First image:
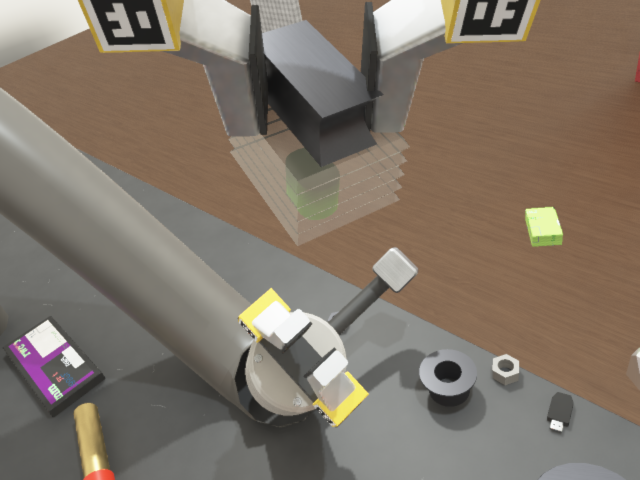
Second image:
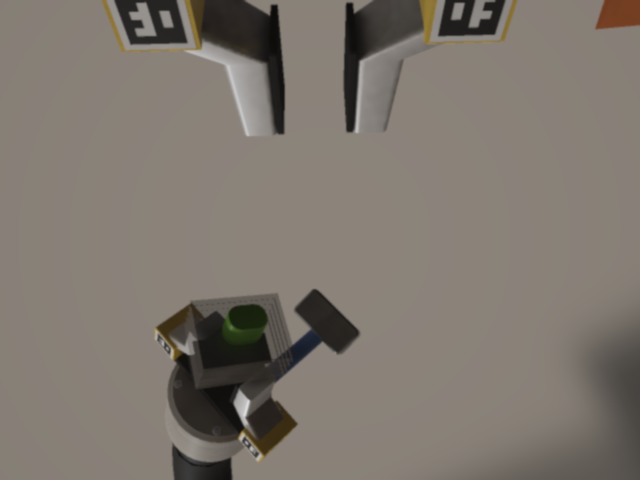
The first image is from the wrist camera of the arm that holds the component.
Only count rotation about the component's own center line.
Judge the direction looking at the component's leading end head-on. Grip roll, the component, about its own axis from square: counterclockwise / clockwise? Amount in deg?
29 degrees clockwise
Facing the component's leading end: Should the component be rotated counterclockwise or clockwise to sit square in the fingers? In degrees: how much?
29 degrees counterclockwise
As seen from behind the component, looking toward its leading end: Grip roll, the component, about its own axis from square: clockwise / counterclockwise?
counterclockwise
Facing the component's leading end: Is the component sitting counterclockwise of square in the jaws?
no
